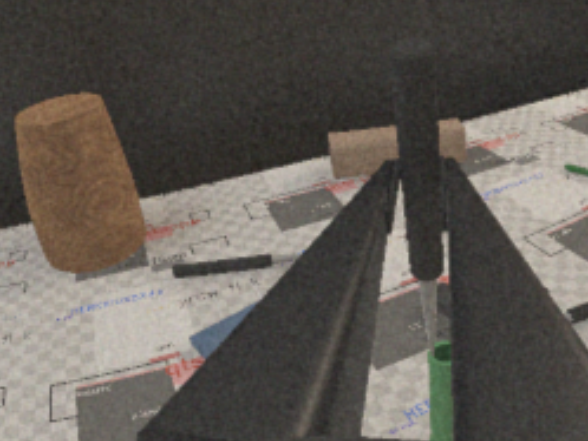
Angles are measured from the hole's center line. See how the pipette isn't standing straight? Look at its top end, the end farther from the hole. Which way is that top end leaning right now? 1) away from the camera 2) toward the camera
2

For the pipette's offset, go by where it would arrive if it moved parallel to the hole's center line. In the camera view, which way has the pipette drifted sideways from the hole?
To the left

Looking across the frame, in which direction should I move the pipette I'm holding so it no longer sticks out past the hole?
To the right.

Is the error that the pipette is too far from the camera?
No
